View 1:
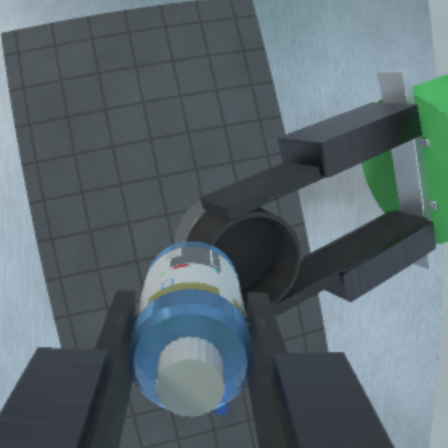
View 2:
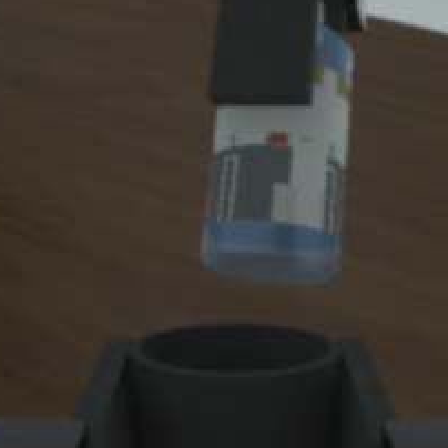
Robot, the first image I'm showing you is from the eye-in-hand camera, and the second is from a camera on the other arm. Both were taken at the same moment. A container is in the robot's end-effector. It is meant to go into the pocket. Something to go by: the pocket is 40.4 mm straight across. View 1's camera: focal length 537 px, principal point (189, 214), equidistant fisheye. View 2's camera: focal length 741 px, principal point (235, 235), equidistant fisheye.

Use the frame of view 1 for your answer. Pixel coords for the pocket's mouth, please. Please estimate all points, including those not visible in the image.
(254, 265)

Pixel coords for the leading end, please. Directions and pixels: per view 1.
(191, 283)

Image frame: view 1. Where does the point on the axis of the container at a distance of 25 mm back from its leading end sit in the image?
(191, 309)

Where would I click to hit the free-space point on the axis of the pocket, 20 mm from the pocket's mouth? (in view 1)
(276, 281)

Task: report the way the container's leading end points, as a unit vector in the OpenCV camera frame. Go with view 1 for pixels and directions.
[0.01, -0.23, 0.97]

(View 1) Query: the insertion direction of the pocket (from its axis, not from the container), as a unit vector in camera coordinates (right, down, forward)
[-0.31, -0.23, 0.92]

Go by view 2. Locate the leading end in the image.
(268, 273)

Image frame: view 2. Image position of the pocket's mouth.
(235, 345)

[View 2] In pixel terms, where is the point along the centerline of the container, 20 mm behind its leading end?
(275, 194)

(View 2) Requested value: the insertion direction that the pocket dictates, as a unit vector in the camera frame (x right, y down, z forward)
[0.00, 0.99, 0.10]

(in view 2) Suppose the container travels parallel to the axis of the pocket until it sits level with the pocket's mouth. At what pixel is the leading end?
(268, 316)

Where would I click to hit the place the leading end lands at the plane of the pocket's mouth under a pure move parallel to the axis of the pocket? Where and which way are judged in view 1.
(183, 273)

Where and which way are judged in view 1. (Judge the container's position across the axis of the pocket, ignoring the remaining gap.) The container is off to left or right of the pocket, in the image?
Left

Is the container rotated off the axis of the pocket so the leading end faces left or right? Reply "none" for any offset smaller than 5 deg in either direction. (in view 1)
right

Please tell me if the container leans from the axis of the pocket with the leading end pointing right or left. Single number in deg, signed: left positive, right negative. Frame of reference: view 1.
-18.4

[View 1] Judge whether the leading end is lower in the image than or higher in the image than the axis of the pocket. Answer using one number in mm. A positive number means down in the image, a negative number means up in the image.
0

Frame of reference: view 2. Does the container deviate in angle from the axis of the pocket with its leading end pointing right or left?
left
